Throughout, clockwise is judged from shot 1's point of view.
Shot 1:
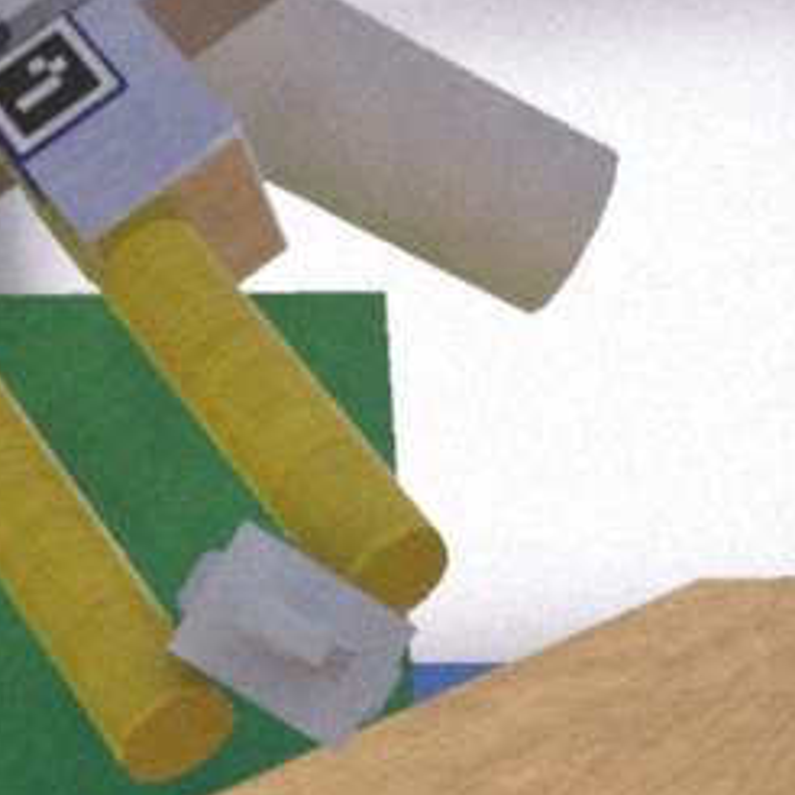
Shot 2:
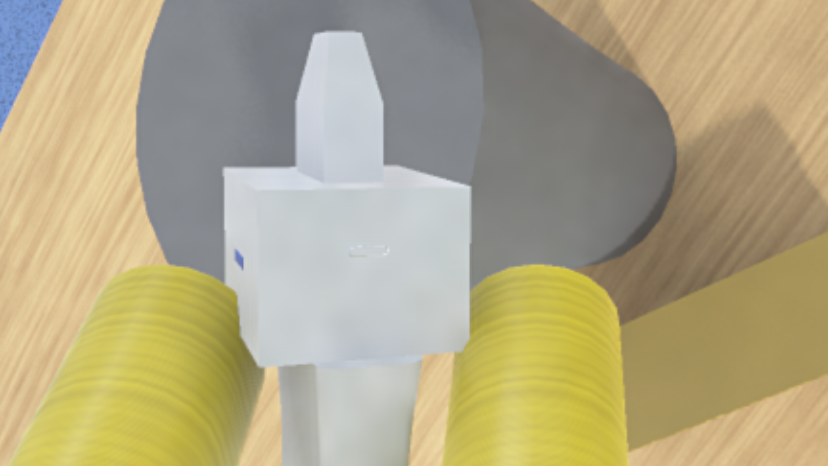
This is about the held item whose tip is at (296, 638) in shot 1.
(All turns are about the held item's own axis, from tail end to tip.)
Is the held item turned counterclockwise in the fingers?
yes
